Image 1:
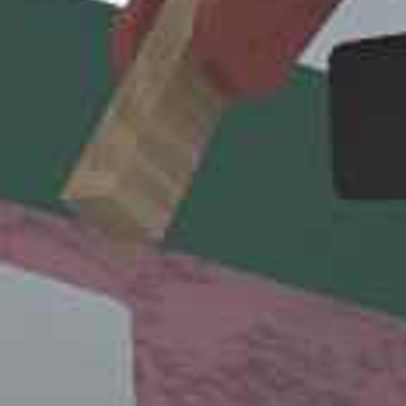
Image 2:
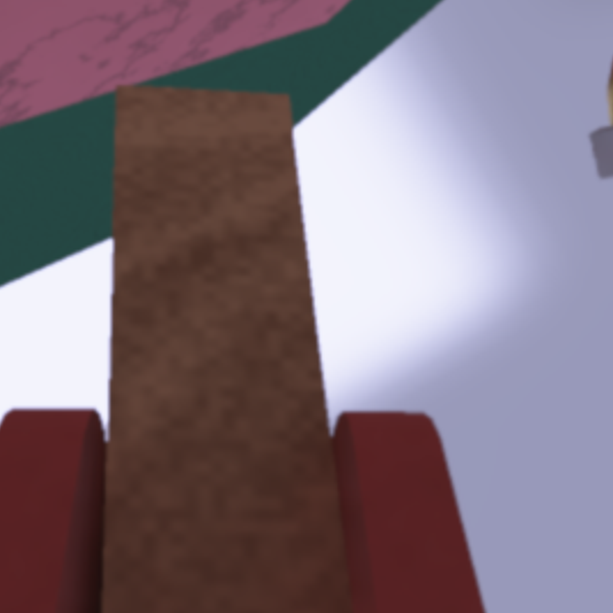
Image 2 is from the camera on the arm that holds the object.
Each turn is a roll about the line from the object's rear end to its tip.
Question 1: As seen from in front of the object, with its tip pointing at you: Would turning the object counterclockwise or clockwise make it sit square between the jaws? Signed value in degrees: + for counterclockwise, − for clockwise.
-5
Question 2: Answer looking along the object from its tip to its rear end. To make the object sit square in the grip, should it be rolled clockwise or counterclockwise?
Clockwise
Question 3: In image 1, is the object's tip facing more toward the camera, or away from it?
Toward
